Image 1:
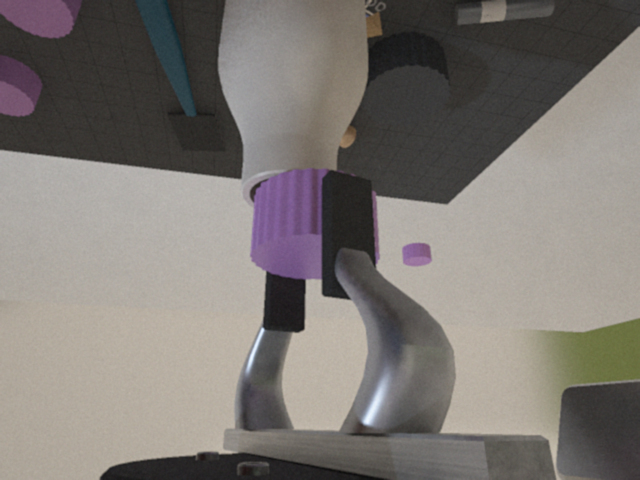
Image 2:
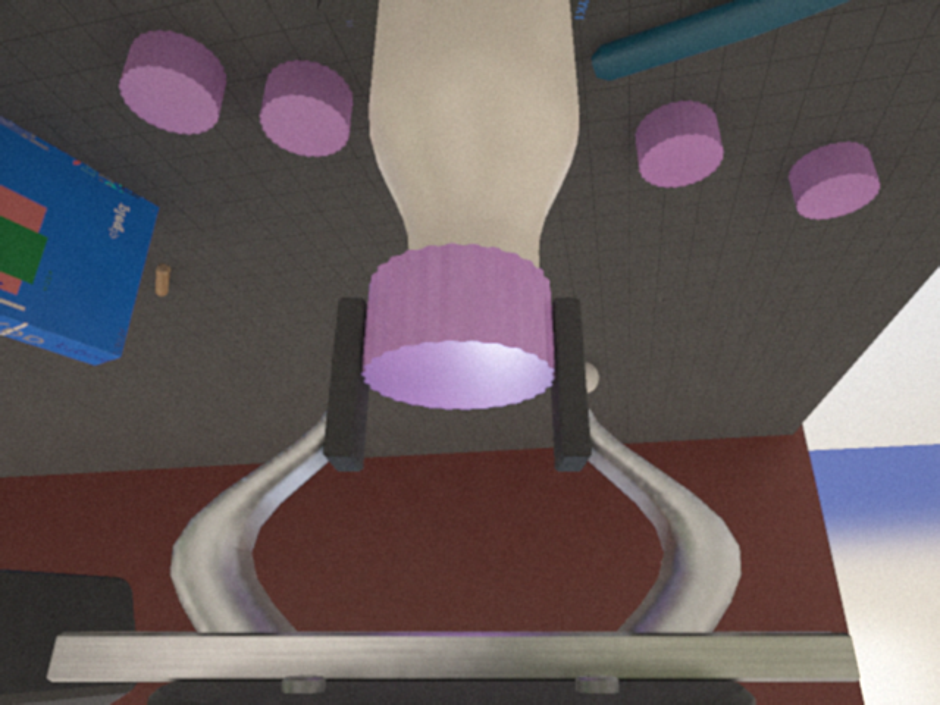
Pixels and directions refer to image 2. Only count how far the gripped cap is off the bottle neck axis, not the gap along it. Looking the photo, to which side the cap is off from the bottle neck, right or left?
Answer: Left

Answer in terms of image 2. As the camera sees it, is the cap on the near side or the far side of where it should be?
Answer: the near side

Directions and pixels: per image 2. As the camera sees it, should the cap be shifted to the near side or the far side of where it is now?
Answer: the far side

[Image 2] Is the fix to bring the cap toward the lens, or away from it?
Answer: Away from the lens, 6.7 mm.
